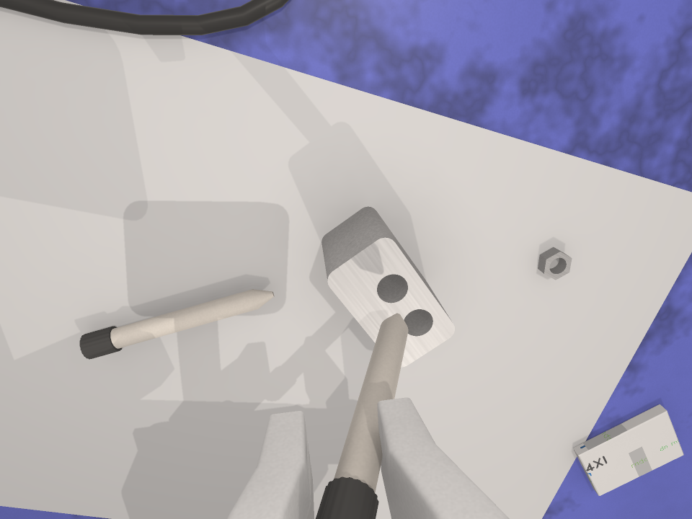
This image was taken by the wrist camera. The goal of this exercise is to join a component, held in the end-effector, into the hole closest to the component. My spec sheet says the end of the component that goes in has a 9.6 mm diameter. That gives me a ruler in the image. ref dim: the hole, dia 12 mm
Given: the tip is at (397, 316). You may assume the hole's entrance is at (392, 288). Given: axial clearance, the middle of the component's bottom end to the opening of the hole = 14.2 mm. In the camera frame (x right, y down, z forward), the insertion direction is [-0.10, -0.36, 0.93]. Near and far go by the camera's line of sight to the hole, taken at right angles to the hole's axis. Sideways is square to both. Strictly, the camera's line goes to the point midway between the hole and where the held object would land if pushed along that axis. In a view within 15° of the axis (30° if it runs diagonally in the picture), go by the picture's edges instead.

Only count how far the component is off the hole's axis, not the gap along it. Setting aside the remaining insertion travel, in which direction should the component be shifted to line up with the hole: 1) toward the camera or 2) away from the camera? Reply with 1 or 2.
1

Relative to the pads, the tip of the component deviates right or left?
Right

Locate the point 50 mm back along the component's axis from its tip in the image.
(372, 414)

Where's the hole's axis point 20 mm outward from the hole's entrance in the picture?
(403, 313)

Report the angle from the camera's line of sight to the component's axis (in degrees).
32°

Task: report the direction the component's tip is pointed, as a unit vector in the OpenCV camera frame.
[0.23, -0.41, 0.88]

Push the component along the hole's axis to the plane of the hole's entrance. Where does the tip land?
(390, 298)

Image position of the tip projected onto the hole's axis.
(400, 305)
